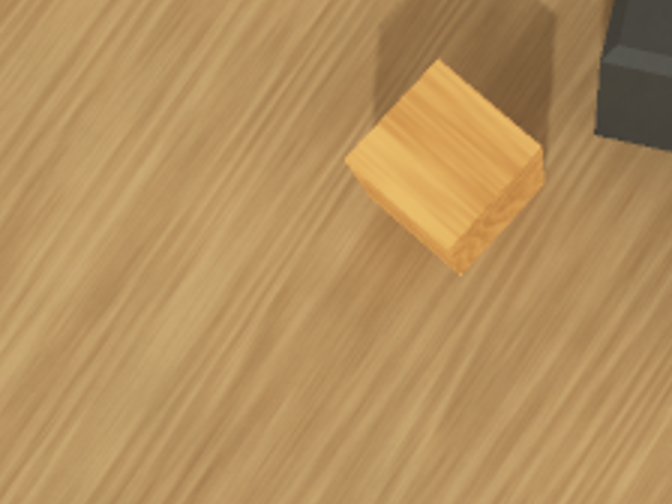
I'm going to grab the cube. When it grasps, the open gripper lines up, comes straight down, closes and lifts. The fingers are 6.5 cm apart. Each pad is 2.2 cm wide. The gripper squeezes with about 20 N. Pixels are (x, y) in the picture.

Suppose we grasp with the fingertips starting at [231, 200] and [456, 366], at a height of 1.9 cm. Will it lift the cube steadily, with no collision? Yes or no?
No
